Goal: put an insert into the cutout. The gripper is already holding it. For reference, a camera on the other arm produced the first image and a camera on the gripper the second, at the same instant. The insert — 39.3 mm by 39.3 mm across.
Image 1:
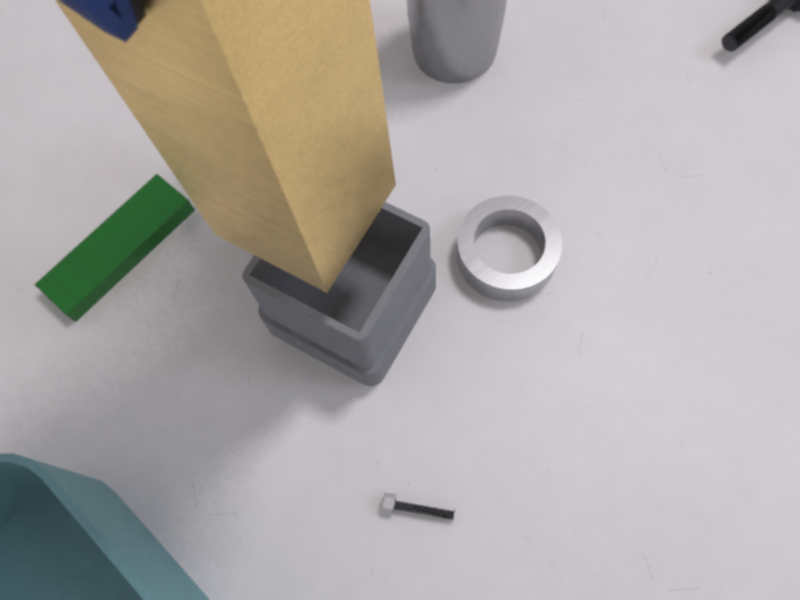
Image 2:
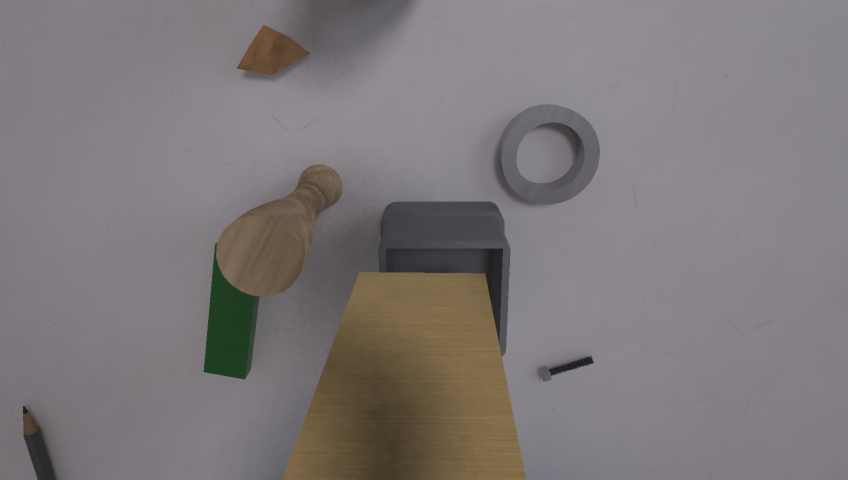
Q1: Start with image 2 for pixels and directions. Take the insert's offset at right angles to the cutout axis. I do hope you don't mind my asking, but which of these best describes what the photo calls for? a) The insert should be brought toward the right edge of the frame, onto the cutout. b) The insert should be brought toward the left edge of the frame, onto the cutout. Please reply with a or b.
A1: a
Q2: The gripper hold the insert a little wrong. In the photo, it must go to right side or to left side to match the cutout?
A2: Right side
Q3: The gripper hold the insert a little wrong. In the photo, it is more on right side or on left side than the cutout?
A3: Left side
